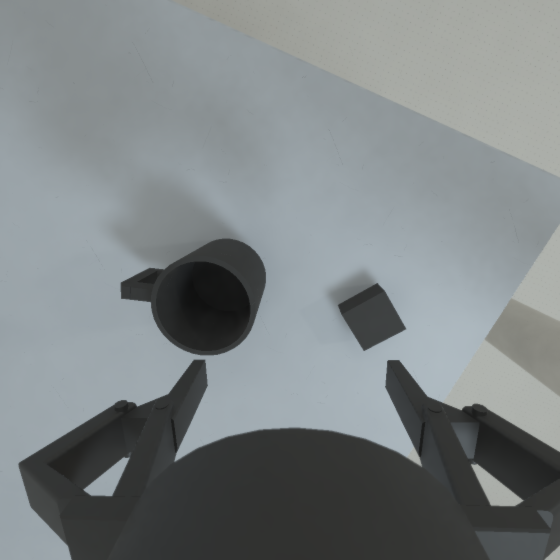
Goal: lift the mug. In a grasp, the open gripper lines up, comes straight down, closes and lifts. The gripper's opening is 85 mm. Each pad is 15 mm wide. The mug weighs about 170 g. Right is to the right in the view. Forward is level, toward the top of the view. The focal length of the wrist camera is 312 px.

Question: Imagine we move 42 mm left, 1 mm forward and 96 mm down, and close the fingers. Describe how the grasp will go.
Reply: A finger hits the mug on the way in.
